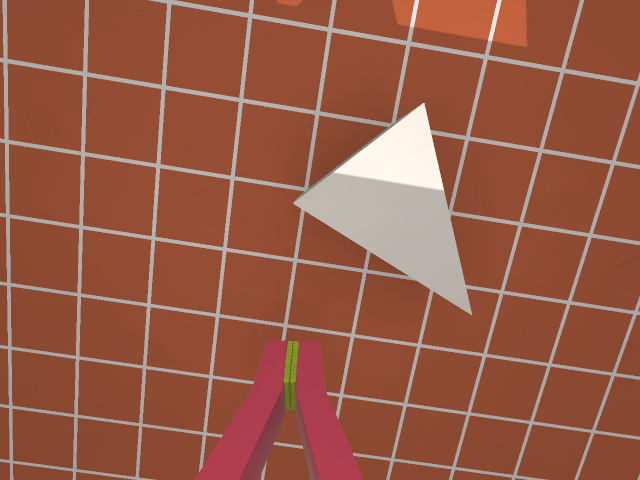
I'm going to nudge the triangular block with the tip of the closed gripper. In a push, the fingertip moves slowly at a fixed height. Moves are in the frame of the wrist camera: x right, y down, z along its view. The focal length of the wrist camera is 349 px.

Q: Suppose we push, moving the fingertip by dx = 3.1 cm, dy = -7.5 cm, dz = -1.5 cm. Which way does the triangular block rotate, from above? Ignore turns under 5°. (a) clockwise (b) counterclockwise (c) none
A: a
